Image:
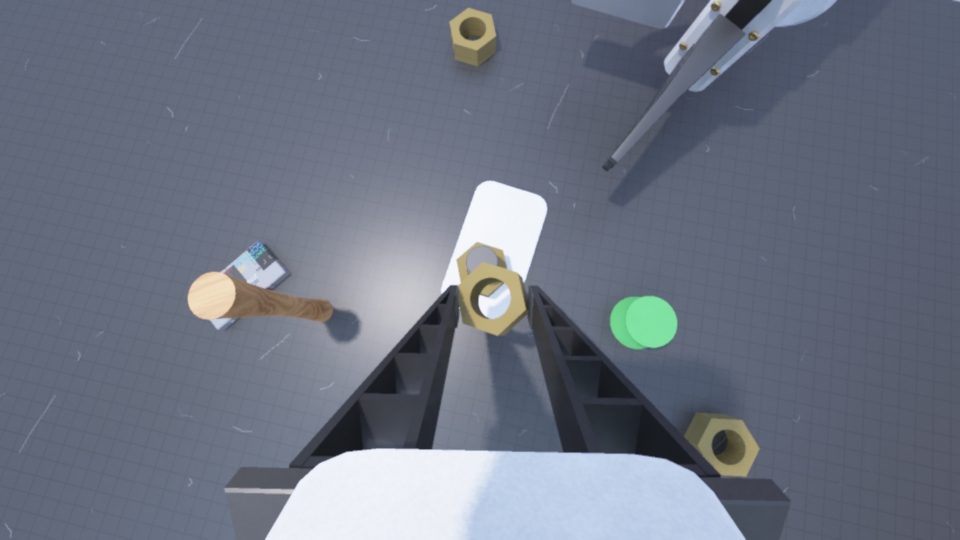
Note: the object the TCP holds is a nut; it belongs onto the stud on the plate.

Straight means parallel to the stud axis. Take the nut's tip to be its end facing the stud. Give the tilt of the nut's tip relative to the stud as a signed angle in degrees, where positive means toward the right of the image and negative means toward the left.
+14°
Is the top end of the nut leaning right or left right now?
Left
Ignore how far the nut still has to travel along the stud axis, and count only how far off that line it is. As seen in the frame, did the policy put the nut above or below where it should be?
Below
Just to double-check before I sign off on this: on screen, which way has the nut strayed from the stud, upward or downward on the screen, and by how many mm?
Downward, 25.2 mm
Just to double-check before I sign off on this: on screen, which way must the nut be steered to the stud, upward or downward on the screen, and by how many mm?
Upward, 25.2 mm
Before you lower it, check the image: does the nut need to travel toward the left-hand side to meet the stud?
Yes
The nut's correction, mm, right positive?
-8.4 mm
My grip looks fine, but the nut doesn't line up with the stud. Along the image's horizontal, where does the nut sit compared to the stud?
To the right of it.
